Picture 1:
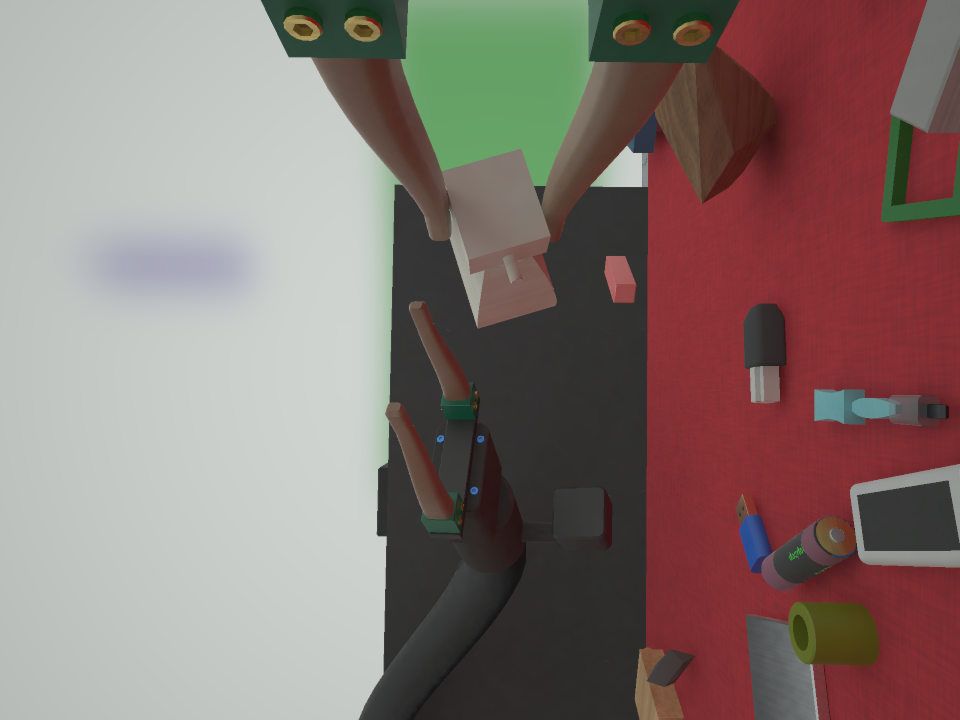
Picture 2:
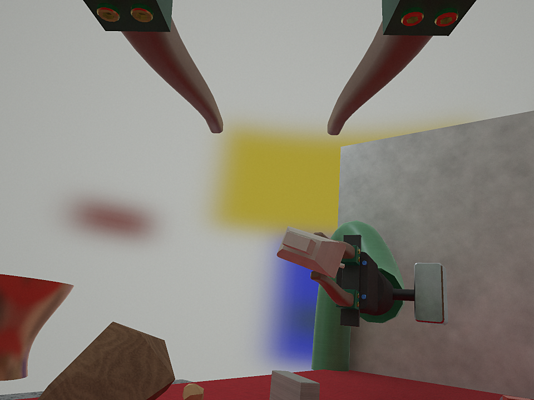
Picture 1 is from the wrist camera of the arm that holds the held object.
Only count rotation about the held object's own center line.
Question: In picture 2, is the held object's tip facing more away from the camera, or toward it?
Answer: toward
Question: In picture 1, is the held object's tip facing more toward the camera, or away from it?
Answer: away
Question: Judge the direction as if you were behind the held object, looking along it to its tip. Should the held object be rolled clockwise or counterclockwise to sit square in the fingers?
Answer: clockwise
